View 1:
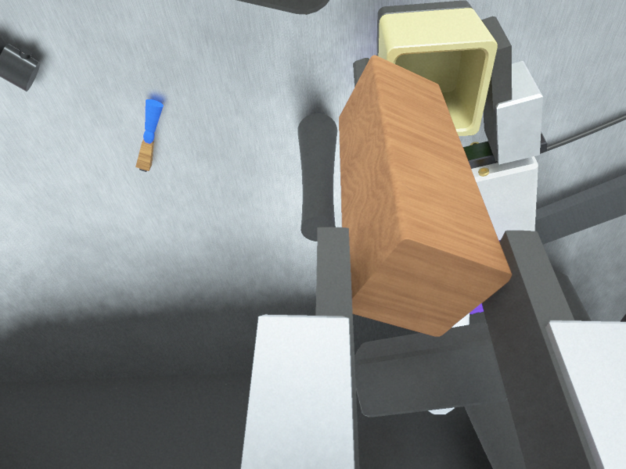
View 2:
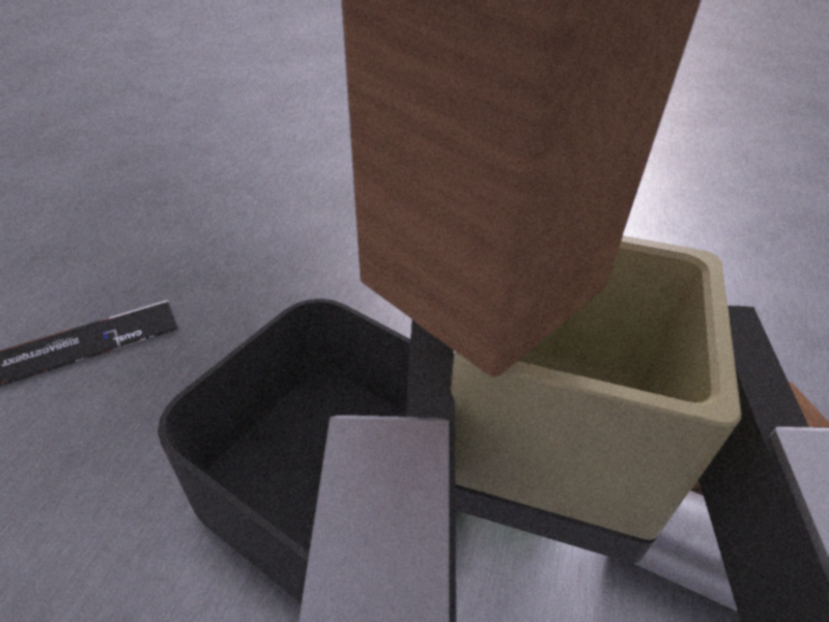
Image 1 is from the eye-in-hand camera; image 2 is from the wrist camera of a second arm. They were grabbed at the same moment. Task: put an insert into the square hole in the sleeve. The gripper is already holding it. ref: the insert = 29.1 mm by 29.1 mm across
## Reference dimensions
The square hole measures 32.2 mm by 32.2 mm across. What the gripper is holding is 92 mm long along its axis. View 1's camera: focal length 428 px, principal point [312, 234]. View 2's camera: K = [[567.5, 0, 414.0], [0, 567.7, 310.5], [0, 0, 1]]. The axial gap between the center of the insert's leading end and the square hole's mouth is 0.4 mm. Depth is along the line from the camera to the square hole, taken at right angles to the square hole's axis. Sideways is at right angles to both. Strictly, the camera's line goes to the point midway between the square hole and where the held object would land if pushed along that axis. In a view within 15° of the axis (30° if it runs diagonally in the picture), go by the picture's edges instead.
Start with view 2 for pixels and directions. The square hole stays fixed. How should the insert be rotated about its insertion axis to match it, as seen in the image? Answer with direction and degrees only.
counterclockwise 28 degrees
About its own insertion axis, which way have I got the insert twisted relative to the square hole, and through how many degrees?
Clockwise, through 28 degrees.
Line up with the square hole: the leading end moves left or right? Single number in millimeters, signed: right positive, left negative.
19
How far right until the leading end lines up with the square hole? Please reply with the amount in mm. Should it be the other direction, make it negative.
19
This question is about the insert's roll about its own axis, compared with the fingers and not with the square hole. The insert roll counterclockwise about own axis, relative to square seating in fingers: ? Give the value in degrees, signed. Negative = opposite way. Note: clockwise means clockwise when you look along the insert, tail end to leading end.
-23
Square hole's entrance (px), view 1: [436, 94]
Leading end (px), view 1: [387, 103]
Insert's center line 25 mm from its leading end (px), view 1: [394, 138]
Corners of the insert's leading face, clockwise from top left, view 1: [372, 53], [440, 85], [399, 145], [337, 119]
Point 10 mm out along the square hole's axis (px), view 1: [440, 107]
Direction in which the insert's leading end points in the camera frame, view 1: [0.03, -0.71, 0.70]
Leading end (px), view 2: [483, 281]
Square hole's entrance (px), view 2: [600, 299]
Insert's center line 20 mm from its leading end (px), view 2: [497, 170]
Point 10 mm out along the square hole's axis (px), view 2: [617, 249]
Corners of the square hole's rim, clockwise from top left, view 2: [517, 224], [703, 259], [715, 404], [478, 347]
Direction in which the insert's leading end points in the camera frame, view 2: [-0.02, 0.72, 0.69]
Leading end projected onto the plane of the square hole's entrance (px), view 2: [483, 283]
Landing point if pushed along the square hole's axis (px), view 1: [387, 102]
